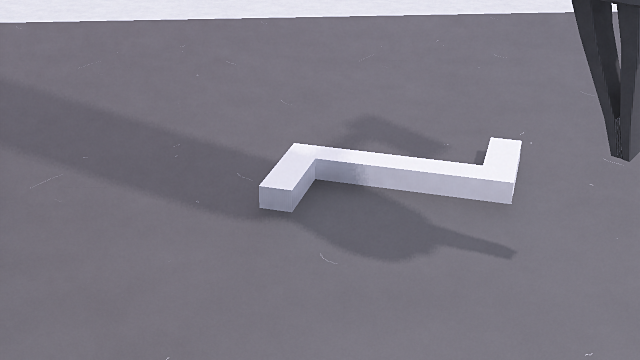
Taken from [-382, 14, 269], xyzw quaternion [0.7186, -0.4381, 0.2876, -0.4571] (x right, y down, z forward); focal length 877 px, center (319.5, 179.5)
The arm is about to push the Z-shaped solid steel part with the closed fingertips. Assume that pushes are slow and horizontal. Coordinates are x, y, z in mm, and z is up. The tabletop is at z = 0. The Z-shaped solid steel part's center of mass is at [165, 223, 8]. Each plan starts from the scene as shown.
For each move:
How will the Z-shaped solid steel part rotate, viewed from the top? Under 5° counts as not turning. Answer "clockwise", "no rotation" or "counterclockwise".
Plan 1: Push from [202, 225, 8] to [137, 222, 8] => no rotation
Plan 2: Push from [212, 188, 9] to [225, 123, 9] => clockwise
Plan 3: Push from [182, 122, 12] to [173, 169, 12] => no rotation
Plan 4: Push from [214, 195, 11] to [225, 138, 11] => clockwise
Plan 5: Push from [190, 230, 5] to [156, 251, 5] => counterclockwise
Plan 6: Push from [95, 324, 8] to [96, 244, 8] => counterclockwise
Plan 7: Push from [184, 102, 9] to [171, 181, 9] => no rotation
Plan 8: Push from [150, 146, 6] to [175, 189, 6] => counterclockwise
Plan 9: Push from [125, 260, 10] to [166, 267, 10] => clockwise
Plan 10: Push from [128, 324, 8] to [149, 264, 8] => no rotation
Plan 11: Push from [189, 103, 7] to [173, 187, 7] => no rotation
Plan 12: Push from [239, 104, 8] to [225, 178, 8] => counterclockwise
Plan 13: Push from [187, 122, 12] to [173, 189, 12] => no rotation
